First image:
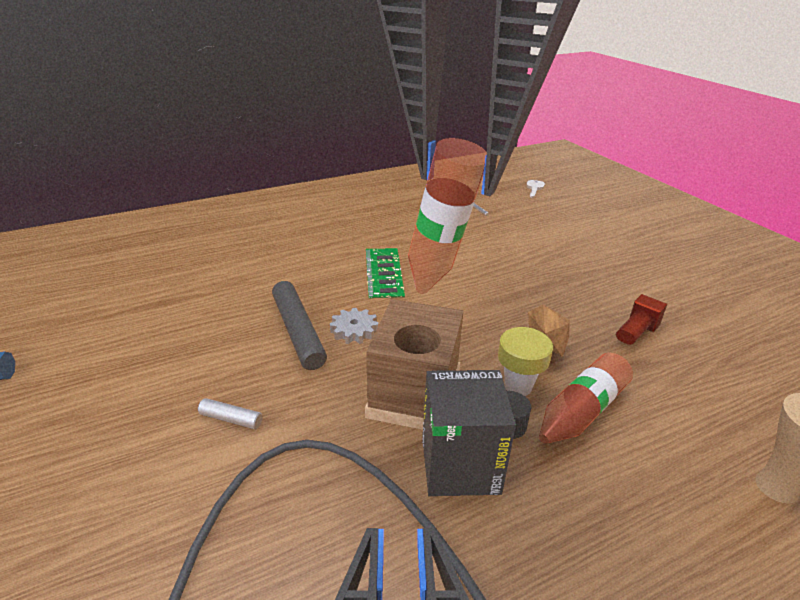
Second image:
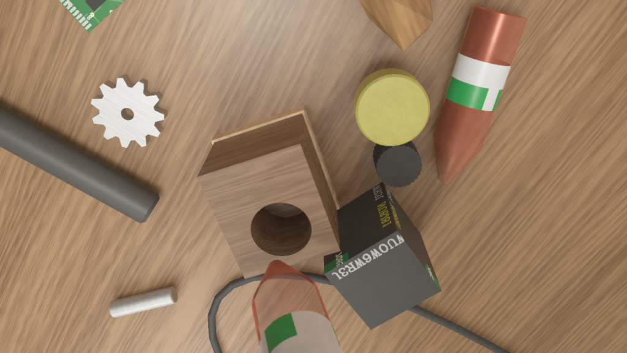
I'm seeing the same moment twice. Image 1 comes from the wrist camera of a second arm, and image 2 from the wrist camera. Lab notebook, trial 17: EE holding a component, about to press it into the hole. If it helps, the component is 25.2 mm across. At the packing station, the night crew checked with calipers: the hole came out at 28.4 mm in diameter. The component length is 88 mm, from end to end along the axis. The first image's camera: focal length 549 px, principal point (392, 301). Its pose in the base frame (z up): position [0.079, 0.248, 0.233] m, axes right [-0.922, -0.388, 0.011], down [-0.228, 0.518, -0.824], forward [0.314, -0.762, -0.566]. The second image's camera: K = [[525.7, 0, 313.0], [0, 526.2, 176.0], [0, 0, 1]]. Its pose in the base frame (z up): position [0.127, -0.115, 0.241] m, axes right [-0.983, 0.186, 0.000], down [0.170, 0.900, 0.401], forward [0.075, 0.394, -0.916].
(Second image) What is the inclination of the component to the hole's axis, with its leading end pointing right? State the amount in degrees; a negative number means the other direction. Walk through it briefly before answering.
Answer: Leading end at (276, 266)
30 mm back along its center line: (289, 314)
If it were straight, that would be at (270, 313)
The difference has a component of 19.2 px right
At about 2.84 px/mm, that's 19.2 / 2.84 = 6.8 mm
Its tail end leans asin(6.8 / 30) = 13° that way, so its leading end points left
=> -13

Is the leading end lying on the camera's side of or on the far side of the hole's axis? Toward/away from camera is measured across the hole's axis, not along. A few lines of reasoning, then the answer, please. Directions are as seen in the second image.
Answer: The second image: leading end at (276, 266), hole at (281, 230)
The first image: leading end at (421, 290), hole at (417, 339)
Let g be the gap along the axis, d the offset away from the second image's camera, and s the offset to the right in the second image
s ≈ -0.4 mm
In the second image it looks 14.6 mm out along the axis: 0.49 g + 0.87 d = 14.6
In the first image it looks 27.9 mm out along the axis: 0.79 g - 0.49 d - 0.37 s = 27.9
Solving: g = 33.7 mm, d = -2.2 mm
=> Camera's side
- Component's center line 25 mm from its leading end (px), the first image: (431, 256)
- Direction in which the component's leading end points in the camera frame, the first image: [-0.18, 0.72, 0.67]
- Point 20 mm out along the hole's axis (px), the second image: (278, 253)
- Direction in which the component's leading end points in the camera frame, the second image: [-0.22, -0.42, 0.88]
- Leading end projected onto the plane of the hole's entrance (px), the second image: (280, 225)
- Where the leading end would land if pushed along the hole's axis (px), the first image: (419, 336)
